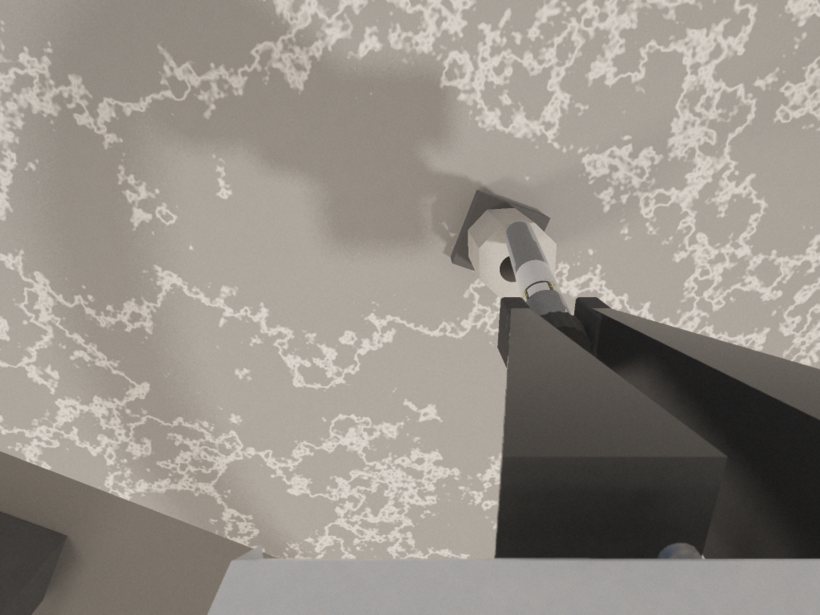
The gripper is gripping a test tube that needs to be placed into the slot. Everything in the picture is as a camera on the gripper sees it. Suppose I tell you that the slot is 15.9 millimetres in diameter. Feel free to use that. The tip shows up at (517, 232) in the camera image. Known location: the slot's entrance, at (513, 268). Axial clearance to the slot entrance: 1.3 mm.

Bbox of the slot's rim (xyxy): [499, 254, 528, 282]
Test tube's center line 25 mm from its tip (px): (524, 250)
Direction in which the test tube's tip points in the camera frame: [0.08, -0.49, 0.87]
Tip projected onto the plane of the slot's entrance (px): (517, 231)
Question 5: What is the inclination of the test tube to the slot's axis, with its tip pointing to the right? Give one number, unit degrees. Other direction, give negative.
4.5
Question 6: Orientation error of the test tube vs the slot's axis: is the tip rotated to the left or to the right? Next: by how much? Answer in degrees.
4.5 deg right
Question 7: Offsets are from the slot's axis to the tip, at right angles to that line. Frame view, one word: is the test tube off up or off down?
up
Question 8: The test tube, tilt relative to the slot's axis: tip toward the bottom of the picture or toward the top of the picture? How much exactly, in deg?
8.7 deg up
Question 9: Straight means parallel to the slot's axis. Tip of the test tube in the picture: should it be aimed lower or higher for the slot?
lower
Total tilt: 9.8 deg
